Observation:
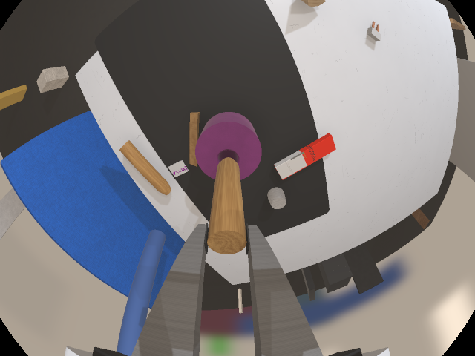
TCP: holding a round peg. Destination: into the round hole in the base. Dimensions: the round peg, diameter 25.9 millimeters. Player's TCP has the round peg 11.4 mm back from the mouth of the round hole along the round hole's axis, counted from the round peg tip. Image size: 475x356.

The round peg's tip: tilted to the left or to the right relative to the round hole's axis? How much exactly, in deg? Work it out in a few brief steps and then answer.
Tip at (228, 163)
50 mm back along its center line: (227, 184)
If it were straight, that would be at (227, 186)
The difference has a component of 0.1 px to the left
At about 1.0 px/mm, that's 0.1 / 1.0 = 0.1 mm
Its tail end leans asin(0.1 / 50) = 0° that way
Answer: 0 degrees
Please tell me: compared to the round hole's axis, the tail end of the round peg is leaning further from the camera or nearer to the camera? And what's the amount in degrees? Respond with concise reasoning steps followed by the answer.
Tip at (228, 163)
50 mm back along its center line: (227, 184)
If it were straight, that would be at (227, 186)
The difference has a component of 2.2 px nearer to the camera
At about 0.81 px/mm, that's 2.2 / 0.81 = 2.7 mm
Its tail end leans asin(2.7 / 50) = 3° that way, so its tip points further from the camera
Answer: nearer, 3 degrees
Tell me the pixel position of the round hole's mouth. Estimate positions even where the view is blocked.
(227, 159)
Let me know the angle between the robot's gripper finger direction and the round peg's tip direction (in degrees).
3 degrees
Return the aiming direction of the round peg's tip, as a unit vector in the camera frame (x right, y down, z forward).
[-0.03, -0.48, 0.88]
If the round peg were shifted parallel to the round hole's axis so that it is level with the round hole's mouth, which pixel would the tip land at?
(228, 159)
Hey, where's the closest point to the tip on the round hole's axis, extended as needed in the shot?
(227, 163)
